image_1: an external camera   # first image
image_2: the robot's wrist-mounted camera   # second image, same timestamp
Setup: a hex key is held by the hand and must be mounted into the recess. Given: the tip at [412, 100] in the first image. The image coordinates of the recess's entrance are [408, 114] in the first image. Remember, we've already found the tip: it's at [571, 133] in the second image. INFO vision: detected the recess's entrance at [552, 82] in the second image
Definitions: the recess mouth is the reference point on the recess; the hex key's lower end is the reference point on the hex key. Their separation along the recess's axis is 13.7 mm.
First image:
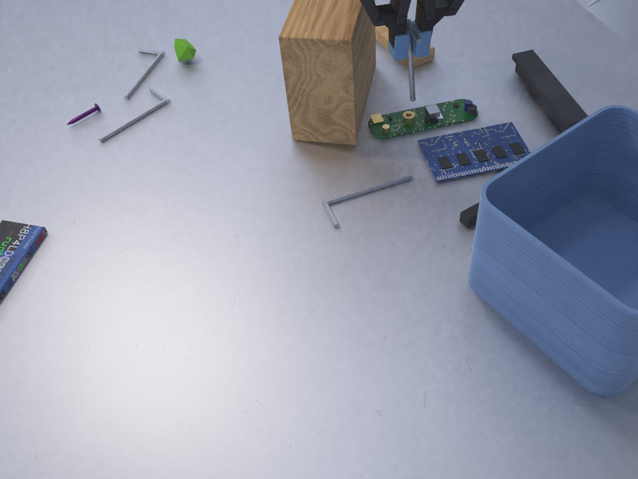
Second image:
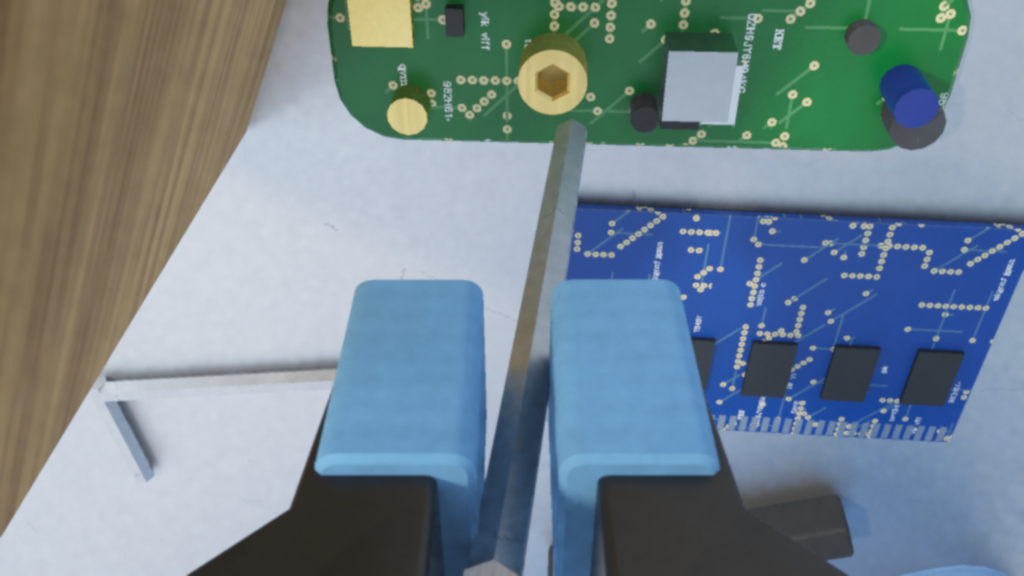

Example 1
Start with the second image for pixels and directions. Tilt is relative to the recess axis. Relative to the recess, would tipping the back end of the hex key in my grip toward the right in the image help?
Yes

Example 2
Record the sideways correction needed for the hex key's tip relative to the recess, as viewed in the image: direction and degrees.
Left, 4°

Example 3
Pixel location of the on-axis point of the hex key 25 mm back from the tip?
[552, 245]

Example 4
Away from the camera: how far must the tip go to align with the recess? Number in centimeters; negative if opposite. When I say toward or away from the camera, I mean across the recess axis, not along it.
-0.04

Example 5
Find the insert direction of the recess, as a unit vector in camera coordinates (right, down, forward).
[0.05, -0.60, 0.80]

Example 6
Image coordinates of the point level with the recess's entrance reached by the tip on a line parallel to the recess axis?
[572, 85]

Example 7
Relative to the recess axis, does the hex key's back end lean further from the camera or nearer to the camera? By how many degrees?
0°

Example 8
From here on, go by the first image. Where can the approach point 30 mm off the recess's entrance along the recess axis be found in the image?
[409, 83]

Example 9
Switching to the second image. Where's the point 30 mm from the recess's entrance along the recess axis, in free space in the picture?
[545, 199]

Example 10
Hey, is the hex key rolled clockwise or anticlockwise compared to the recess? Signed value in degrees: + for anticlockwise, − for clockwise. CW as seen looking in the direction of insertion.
0

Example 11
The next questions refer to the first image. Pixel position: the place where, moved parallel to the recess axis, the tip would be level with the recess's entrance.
[412, 114]

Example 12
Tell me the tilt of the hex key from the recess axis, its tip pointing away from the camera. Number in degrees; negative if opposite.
+1

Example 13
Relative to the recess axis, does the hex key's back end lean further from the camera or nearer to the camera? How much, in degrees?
1° nearer

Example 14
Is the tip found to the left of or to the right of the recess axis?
right

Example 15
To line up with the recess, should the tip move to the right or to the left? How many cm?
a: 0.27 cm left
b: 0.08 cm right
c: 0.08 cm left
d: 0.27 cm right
a
